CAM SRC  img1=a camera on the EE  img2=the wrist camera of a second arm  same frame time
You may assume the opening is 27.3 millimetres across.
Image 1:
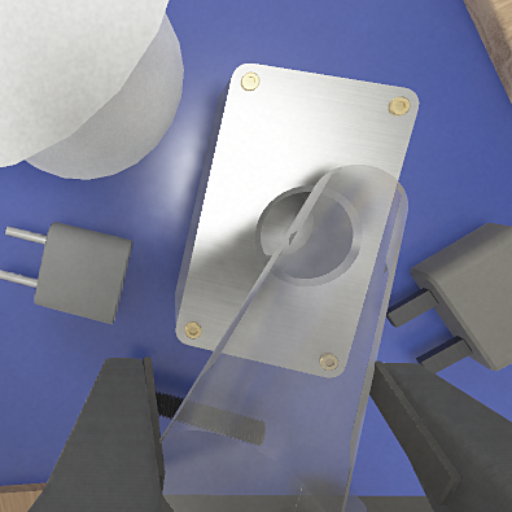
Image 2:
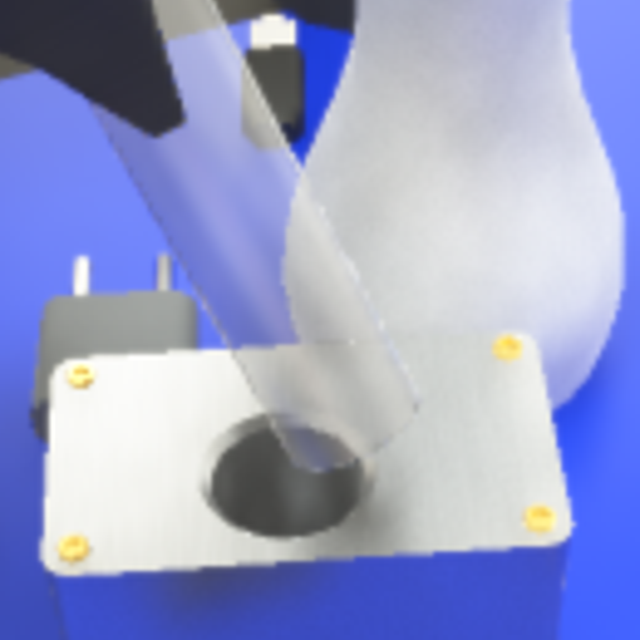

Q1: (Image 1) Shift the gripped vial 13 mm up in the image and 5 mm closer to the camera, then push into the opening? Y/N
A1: No. That move goes the wrong way. Tilt the gripped vial's back end 27° up in the image and 20° farther from the camera, pivoting on its tip. Shift the gripped vial 13 mm down in the image and 5 mm closer to the camera. Then push it straight in.
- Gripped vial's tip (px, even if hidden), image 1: [357, 204]
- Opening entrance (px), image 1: [307, 236]
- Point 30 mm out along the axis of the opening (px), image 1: [341, 252]
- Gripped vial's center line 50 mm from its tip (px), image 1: [316, 303]
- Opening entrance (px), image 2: [287, 472]
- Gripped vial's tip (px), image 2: [358, 433]
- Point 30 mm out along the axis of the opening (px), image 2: [279, 343]
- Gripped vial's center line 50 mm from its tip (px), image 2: [213, 168]
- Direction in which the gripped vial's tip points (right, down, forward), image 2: [0.47, 0.78, 0.42]
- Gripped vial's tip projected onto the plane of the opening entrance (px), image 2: [359, 493]
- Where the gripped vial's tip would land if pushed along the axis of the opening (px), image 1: [339, 201]
